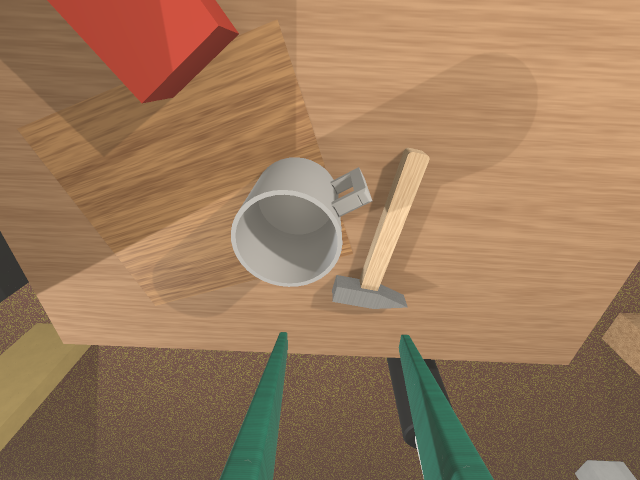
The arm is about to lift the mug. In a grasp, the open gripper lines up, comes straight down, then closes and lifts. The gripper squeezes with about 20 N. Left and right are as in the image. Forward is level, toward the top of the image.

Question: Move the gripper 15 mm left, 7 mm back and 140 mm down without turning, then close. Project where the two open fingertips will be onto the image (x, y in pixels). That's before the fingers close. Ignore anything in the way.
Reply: (289, 221) and (348, 222)

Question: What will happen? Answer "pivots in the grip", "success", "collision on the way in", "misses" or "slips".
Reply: success

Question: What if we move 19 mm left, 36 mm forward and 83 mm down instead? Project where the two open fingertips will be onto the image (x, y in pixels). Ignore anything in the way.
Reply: (270, 200) and (351, 201)

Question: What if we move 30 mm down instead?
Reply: (293, 297) and (388, 299)

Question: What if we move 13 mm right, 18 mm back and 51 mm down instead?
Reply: (317, 297) and (399, 299)
